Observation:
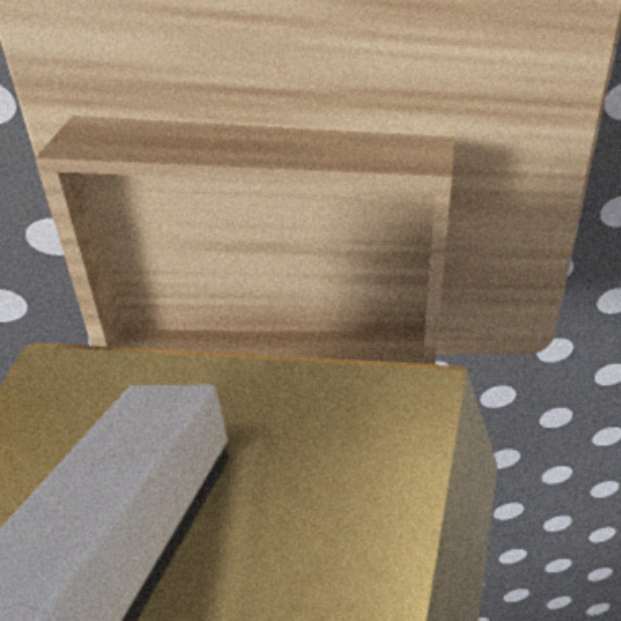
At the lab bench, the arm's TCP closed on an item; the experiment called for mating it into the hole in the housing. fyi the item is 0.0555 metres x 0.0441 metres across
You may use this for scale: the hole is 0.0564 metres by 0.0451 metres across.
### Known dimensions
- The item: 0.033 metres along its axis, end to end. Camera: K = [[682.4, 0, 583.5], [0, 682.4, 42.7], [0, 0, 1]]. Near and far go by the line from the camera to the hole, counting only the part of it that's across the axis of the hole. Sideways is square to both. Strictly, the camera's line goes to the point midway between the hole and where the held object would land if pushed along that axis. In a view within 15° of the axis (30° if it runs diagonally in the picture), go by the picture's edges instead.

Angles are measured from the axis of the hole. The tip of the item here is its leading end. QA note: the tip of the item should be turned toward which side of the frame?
Left
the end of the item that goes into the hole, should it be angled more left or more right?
left
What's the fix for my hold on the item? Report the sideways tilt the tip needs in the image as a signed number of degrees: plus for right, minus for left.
-3.0°
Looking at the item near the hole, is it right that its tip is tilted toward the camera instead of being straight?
Yes
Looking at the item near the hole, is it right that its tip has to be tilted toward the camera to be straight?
No
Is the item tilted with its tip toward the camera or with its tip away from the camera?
It's tilted 17.2° with its tip toward the camera.
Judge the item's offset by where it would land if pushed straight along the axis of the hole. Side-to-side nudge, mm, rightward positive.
-10.7 mm
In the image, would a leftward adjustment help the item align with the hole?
Yes
